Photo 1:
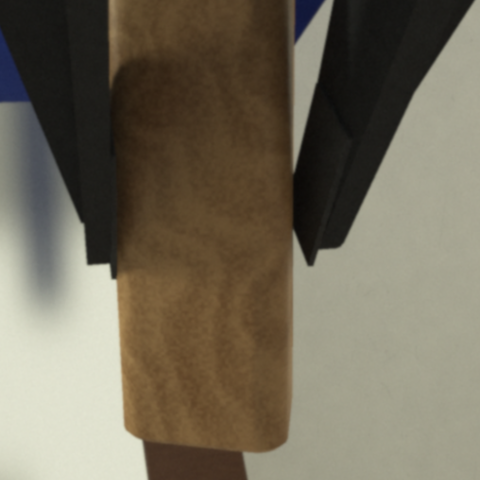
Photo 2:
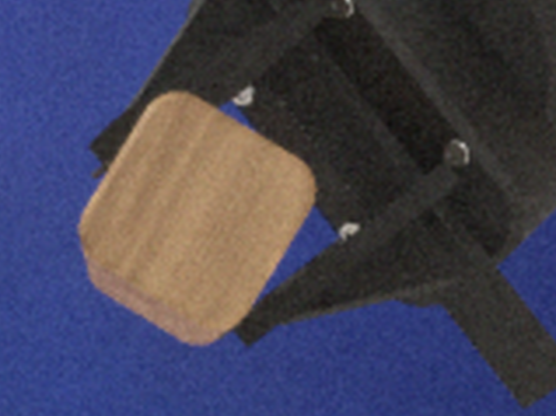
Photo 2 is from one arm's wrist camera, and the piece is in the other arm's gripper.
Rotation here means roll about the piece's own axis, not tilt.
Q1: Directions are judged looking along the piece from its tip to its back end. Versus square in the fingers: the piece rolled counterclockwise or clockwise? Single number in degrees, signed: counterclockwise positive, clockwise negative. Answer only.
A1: 20
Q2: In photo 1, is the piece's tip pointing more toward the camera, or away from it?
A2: away
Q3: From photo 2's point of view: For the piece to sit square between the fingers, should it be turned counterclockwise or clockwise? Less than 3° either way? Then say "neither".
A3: clockwise
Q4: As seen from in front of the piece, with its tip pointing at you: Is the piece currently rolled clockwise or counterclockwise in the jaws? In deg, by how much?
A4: counterclockwise, 20°
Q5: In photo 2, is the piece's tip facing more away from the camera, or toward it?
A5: toward
